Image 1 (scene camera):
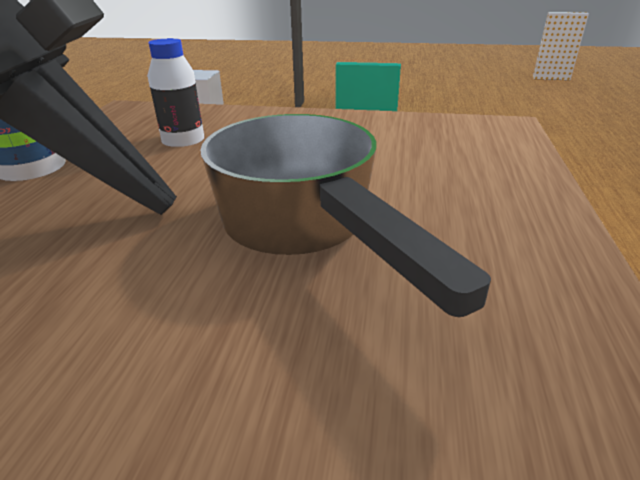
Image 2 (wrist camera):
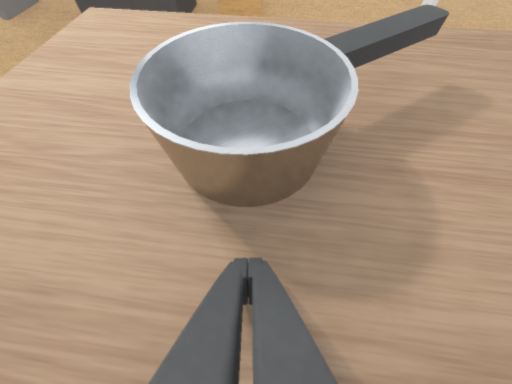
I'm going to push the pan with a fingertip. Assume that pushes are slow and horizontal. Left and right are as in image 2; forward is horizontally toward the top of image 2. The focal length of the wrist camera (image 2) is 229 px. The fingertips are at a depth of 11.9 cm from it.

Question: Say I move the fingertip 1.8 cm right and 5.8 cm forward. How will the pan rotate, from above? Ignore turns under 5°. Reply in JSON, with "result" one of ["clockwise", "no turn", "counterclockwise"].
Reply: {"result": "counterclockwise"}

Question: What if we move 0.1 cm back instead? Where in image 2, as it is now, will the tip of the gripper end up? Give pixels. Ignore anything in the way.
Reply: (248, 271)

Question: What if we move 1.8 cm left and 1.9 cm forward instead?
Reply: (216, 236)
